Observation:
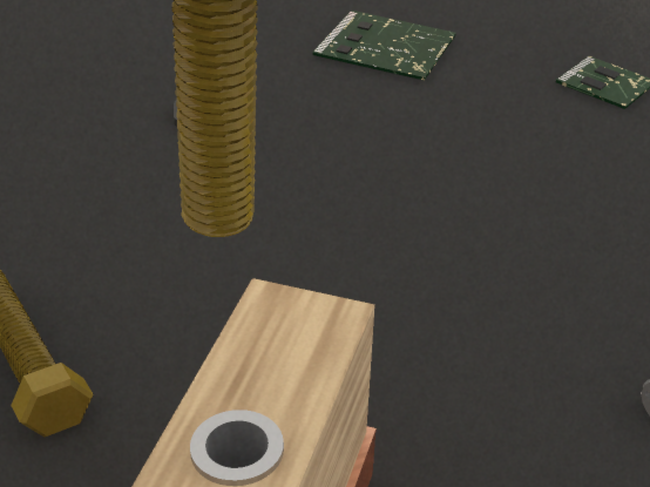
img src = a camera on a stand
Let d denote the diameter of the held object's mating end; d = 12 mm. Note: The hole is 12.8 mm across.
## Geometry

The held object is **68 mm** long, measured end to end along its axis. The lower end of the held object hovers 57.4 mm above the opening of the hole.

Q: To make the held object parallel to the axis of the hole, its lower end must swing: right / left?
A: Right
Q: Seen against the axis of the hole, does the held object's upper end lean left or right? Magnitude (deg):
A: 2 degrees right
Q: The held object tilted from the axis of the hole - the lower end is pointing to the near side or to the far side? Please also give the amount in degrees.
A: 5 degrees to the far side
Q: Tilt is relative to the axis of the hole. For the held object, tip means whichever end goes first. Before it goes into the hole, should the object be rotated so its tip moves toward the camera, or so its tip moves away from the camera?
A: It should be rotated so its tip moves toward the camera.
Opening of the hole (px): [237, 443]
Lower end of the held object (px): [218, 215]
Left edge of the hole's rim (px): [205, 446]
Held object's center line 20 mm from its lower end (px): [216, 115]
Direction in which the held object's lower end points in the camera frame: [-0.11, 0.68, 0.72]
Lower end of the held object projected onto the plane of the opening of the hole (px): [233, 443]
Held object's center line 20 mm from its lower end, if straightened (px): [210, 108]
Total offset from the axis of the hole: 0.7 mm
